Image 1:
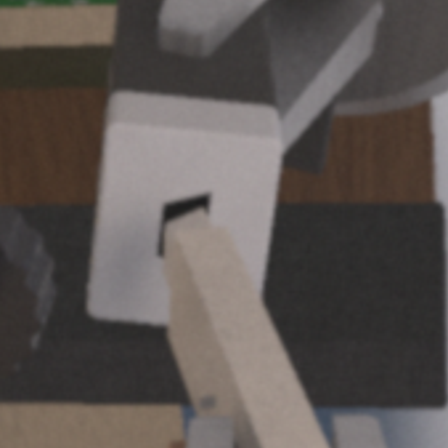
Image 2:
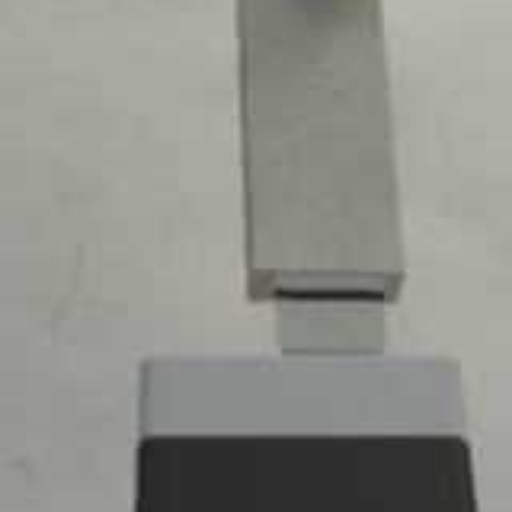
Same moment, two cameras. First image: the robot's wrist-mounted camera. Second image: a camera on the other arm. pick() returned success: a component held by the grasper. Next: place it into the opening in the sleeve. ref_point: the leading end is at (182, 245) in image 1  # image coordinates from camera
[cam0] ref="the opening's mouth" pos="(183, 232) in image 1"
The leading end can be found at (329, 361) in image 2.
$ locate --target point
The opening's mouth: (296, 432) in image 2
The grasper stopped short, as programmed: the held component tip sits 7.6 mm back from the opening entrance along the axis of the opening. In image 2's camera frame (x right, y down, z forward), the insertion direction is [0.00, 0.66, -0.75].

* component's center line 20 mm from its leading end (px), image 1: (231, 363)
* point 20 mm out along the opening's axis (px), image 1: (183, 339)
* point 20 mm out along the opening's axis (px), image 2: (288, 246)
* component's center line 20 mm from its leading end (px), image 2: (317, 154)
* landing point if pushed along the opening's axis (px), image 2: (334, 435)
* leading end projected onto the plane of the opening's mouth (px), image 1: (182, 207)

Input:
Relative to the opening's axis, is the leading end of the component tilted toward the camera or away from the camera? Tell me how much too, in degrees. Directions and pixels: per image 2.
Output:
13° away

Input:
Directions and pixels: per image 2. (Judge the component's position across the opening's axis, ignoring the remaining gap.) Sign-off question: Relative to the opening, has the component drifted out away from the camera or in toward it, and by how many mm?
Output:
Out away from the camera, 0.6 mm

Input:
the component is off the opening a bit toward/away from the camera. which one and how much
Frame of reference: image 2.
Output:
away, 0.6 mm

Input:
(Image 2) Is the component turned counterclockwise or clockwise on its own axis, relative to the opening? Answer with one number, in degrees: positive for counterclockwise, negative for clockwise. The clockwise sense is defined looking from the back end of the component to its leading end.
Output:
4

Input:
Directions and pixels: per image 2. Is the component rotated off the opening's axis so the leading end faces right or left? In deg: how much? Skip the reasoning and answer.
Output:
0°

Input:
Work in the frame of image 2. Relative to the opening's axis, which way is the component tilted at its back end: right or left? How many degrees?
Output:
0°

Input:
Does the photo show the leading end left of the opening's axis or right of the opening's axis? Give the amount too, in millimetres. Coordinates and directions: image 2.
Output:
2.9 mm right

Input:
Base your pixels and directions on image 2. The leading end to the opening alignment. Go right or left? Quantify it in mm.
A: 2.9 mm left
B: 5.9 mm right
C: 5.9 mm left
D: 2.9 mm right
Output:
A

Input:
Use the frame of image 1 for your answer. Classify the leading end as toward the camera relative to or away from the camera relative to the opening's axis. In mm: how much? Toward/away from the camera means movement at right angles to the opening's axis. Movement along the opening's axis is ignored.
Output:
3.0 mm toward

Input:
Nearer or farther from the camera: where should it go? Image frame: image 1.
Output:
farther
